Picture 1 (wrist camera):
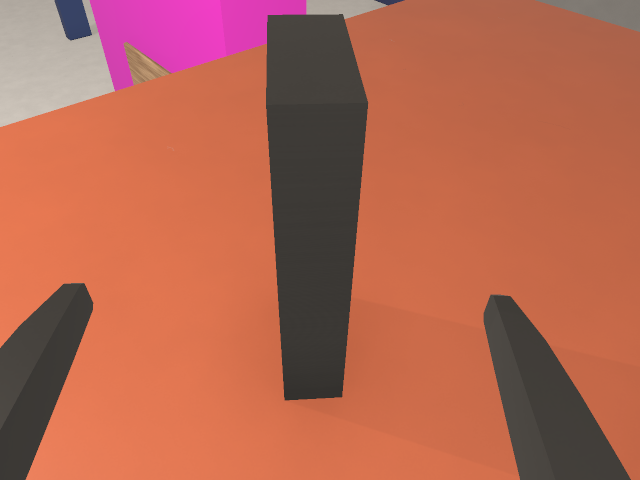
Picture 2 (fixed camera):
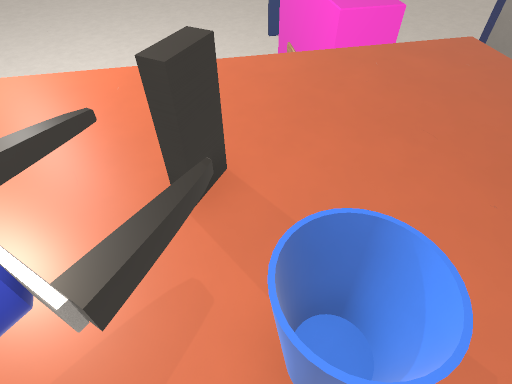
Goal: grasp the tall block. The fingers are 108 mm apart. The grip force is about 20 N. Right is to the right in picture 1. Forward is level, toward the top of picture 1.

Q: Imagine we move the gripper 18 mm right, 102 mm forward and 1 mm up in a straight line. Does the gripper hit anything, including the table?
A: No.
